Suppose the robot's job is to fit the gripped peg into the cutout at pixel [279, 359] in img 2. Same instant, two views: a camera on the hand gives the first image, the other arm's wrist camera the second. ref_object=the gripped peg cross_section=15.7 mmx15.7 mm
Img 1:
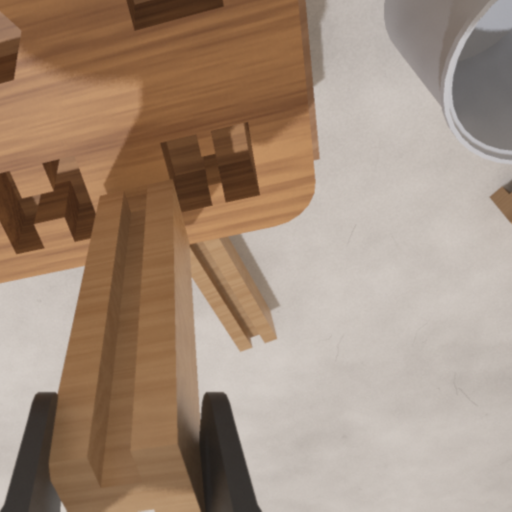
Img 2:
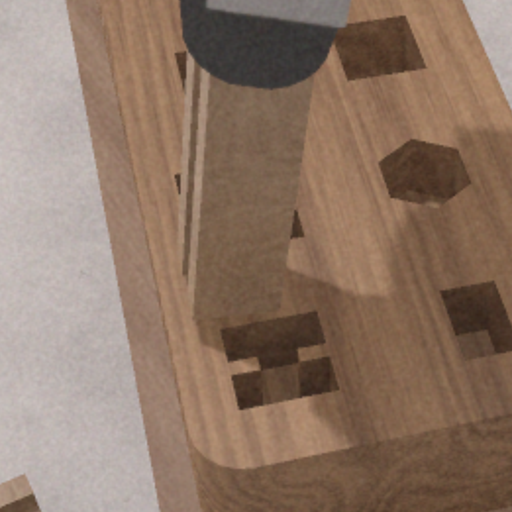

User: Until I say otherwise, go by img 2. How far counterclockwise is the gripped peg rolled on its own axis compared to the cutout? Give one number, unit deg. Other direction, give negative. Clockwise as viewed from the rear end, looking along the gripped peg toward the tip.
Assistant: 0
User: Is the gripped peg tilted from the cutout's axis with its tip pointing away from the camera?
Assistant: no
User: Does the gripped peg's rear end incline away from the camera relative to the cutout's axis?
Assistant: yes
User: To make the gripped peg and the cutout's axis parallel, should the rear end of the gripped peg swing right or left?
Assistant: left
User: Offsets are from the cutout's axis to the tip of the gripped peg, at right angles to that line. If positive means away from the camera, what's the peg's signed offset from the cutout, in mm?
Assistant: +15.0 mm
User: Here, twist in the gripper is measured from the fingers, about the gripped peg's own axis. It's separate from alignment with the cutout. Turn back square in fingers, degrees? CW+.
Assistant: +15°
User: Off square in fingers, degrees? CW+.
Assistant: -15°
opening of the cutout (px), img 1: (211, 169)
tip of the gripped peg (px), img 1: (145, 219)
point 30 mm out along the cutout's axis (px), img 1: (228, 260)
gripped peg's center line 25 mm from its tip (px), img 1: (141, 286)
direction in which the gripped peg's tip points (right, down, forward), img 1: [0.05, -0.52, 0.85]
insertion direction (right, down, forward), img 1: [0.01, -0.62, 0.78]
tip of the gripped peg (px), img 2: (227, 282)
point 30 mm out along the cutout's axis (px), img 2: (272, 251)
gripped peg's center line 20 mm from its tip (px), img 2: (235, 205)
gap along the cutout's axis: 4.3 mm
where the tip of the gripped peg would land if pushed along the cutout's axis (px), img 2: (229, 296)
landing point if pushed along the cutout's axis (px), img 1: (145, 208)
